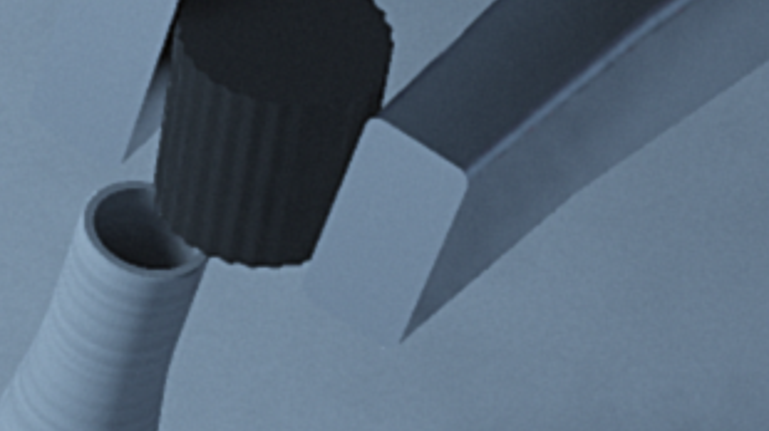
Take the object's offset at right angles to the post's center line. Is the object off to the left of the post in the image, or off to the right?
It's off to the right.

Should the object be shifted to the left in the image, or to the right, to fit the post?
It should be shifted to the left.

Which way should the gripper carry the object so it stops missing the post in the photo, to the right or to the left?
It should carry it to the left.

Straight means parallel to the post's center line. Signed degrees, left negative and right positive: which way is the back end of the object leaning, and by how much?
-8°

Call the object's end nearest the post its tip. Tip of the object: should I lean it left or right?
Left.

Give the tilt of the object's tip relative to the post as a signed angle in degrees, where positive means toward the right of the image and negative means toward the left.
+8°

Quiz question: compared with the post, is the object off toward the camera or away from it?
Toward it

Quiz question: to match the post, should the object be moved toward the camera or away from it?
Away from it

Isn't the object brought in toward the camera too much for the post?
Yes
